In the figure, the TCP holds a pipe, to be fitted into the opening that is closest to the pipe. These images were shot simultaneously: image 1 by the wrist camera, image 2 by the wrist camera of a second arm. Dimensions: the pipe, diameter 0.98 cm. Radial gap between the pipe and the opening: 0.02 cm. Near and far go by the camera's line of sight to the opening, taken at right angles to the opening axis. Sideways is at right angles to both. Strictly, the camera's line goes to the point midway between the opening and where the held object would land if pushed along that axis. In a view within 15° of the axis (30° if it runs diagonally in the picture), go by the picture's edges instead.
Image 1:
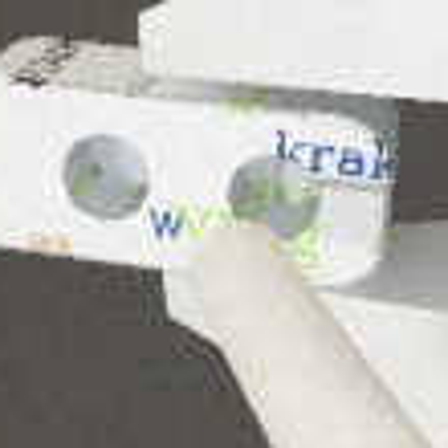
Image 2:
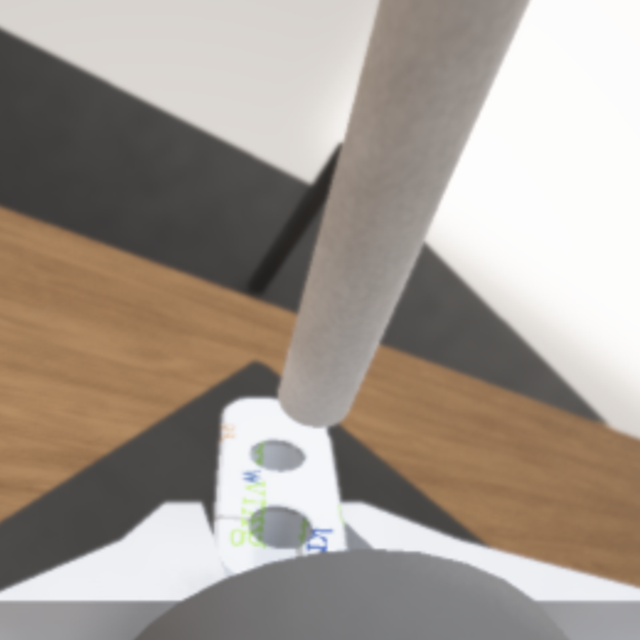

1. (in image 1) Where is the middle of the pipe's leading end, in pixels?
(238, 268)
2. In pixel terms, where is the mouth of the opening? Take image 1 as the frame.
(273, 199)
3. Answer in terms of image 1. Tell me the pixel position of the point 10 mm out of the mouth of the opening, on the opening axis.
(260, 232)
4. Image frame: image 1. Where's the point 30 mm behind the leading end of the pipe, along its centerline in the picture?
(327, 413)
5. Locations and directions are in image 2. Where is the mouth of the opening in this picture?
(280, 525)
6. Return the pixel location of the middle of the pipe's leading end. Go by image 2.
(313, 398)
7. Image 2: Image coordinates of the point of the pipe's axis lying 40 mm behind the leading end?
(419, 95)
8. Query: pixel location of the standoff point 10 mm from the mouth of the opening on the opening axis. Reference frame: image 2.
(288, 477)
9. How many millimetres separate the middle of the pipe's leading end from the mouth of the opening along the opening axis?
23.8 mm
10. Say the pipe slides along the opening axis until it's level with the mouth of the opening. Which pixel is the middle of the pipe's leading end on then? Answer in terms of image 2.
(291, 524)
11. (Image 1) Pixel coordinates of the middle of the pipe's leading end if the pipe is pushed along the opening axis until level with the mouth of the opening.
(271, 185)
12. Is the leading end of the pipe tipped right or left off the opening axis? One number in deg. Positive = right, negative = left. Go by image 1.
-20
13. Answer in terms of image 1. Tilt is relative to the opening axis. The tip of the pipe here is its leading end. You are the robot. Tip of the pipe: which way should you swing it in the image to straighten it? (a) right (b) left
a
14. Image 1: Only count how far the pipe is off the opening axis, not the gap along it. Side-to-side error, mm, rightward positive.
-0.8 mm
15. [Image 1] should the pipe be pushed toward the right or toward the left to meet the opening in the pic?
toward the right
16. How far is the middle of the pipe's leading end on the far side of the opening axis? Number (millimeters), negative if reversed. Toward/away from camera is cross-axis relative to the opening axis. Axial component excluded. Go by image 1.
-1.6
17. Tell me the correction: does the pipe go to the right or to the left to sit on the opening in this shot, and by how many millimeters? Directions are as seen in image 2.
To the left, 1.7 millimeters
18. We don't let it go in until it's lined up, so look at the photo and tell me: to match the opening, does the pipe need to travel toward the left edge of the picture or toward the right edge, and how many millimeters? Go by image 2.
Toward the left edge, 1.7 mm
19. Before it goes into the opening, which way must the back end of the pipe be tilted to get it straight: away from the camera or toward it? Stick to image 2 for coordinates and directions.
The back end must be tilted 21° away from the camera.
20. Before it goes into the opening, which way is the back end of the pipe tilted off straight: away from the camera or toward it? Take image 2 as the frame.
The back end is tilted 21° toward the camera.
